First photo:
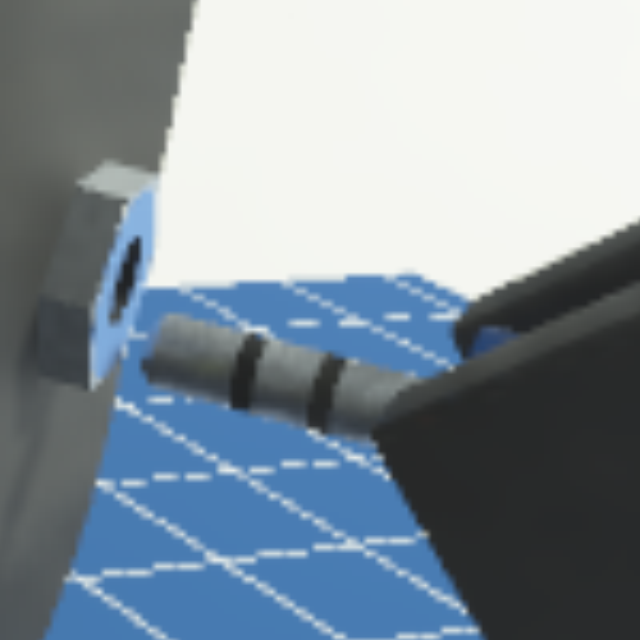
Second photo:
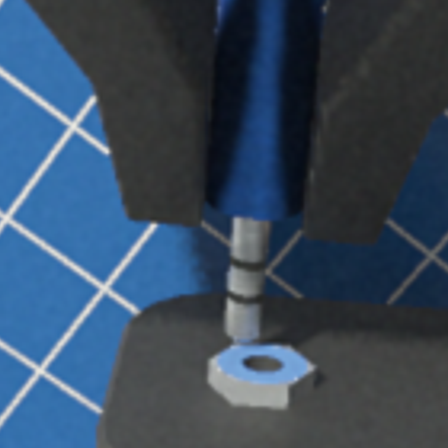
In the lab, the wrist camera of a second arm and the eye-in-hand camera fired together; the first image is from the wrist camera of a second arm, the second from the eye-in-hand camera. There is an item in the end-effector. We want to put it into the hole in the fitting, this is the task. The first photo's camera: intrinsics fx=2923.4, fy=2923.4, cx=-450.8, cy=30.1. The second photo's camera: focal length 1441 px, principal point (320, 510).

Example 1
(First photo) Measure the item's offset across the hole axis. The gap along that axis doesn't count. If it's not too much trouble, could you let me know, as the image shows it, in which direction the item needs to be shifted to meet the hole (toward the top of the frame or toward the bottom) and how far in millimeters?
Toward the top of the frame, 2 mm
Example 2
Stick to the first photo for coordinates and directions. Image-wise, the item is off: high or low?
Low
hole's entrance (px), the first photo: (124, 281)
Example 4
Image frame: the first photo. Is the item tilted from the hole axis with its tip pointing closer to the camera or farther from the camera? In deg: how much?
farther, 2°
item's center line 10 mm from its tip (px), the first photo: (370, 405)
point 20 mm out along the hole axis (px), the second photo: (277, 163)
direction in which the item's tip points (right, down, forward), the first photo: [-0.88, -0.21, 0.43]
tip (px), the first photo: (150, 347)
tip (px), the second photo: (241, 336)
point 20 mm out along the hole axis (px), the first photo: (584, 410)
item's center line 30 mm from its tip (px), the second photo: (269, 29)
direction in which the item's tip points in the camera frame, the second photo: [-0.11, 0.84, 0.53]
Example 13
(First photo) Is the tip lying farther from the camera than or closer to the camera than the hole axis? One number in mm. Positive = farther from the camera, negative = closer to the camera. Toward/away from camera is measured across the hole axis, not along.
3
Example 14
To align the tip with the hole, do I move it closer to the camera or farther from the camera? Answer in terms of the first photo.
closer
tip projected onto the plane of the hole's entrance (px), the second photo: (241, 348)
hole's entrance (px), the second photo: (262, 363)
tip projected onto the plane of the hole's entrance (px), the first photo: (123, 339)
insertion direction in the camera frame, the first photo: [-0.88, -0.24, 0.40]
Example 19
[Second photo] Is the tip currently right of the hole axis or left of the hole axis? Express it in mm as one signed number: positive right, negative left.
-2
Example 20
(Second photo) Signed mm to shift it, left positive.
-2 mm
